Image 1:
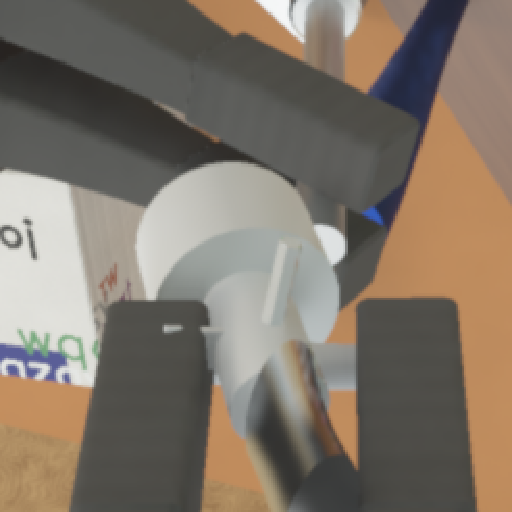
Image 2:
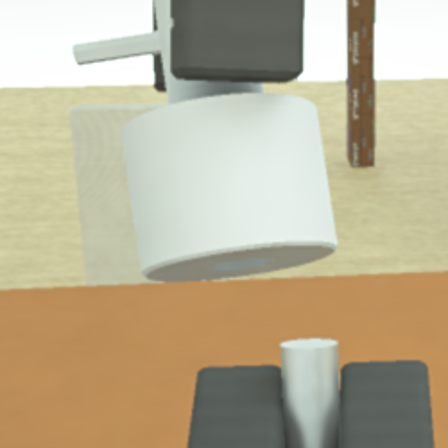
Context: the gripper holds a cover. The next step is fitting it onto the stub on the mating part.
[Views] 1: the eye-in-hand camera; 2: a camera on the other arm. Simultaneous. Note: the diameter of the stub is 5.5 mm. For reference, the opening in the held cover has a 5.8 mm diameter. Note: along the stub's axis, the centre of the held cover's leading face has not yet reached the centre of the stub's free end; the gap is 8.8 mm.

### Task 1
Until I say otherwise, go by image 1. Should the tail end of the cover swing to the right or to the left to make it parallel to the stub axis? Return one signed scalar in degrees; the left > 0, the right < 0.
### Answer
13
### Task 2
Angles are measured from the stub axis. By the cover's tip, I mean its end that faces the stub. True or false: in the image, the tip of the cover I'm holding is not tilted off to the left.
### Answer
False
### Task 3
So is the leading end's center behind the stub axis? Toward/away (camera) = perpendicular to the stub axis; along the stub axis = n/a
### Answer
No
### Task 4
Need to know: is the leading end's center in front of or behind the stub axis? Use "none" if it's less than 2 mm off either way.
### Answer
In front
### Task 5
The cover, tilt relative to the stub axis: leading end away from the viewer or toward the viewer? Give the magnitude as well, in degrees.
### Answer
Away, 5 degrees
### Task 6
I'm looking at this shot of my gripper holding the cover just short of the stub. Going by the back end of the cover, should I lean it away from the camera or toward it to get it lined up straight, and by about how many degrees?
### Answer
Away from the camera, 5°
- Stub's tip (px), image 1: [319, 246]
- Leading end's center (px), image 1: [223, 238]
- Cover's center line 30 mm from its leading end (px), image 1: [287, 431]
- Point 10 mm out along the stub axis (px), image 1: [318, 305]
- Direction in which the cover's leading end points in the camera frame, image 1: [-0.22, -0.52, 0.82]
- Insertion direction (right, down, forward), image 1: [0.02, -0.60, 0.80]
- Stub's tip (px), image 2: [309, 343]
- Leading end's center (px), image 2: [240, 264]
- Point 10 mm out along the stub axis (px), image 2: [304, 239]
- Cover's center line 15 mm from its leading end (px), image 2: [215, 94]
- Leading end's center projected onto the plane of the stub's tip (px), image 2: [245, 364]
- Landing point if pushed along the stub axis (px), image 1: [229, 188]
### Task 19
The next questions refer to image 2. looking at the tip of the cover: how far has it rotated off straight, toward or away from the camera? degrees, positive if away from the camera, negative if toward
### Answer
-13°
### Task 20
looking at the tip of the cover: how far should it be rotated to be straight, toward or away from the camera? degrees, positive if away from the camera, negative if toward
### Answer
+13°
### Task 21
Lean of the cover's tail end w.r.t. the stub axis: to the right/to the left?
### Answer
Left
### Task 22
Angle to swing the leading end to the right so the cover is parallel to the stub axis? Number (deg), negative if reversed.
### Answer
-6
